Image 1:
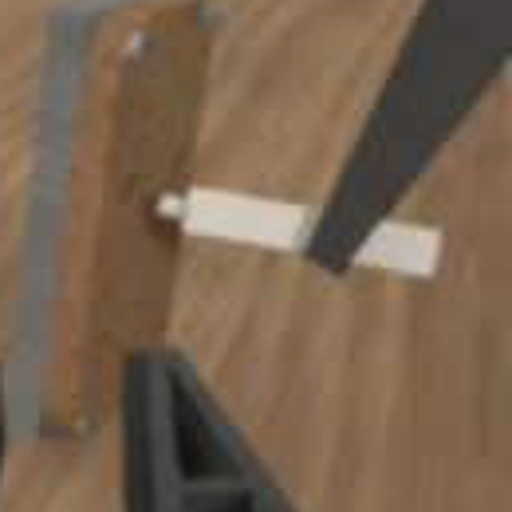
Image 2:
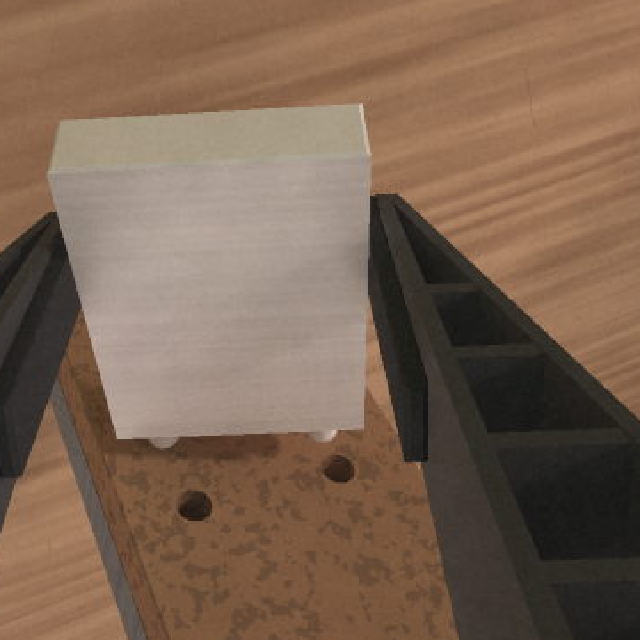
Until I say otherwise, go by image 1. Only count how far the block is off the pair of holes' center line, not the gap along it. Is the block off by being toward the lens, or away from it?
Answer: Away from the lens, 3.8 mm.
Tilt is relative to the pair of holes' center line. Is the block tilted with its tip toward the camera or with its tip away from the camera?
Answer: It's tilted 14° with its tip toward the camera.
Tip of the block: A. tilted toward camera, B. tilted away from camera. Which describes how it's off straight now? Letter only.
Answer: A
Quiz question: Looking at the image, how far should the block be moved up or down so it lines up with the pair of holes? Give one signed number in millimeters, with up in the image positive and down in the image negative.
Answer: +5.7 mm
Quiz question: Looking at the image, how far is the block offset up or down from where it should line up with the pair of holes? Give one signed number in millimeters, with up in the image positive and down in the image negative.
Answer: -5.7 mm
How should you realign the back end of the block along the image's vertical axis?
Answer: Tilt it down
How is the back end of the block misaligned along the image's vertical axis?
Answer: Tilted up
